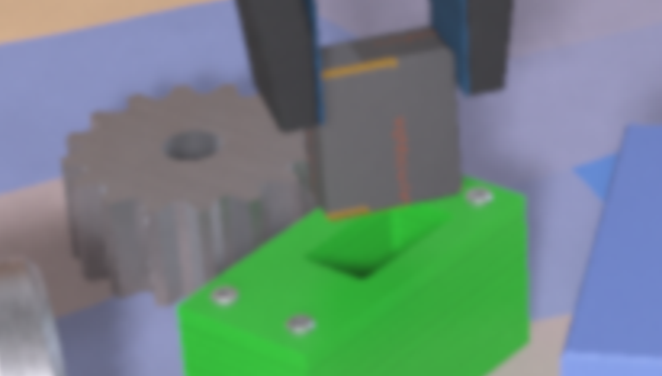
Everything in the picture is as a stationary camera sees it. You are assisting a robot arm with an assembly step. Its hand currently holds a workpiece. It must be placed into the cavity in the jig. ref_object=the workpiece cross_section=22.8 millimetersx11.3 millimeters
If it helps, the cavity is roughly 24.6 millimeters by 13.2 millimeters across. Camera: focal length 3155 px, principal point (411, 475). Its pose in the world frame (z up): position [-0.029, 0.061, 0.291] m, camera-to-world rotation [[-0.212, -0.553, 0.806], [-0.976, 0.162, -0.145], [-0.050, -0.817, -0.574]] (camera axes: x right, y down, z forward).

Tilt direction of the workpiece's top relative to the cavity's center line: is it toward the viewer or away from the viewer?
away
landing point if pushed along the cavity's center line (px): (389, 239)
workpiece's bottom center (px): (386, 196)
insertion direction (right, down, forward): [0.05, 0.82, 0.57]

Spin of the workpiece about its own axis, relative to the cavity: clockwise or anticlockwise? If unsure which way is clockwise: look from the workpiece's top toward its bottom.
clockwise

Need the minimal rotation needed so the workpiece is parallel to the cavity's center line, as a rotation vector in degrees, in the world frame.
[0, -3, 0]

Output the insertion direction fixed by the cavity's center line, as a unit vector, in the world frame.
[0.00, 0.00, -1.00]
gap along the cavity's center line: 8 mm

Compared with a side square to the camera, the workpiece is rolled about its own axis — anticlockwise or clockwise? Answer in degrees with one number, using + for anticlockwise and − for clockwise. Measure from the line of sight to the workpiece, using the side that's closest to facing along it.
15.0
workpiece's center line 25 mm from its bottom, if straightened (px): (377, 57)
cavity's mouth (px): (378, 236)
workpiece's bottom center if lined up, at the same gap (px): (376, 192)

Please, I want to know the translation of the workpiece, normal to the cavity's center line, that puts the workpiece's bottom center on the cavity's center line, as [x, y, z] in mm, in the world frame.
[1.5, 1.4, 0.0]
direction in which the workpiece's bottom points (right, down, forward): [0.07, 0.84, 0.53]
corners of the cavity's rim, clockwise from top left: (299, 258), (393, 193), (456, 215), (364, 281)
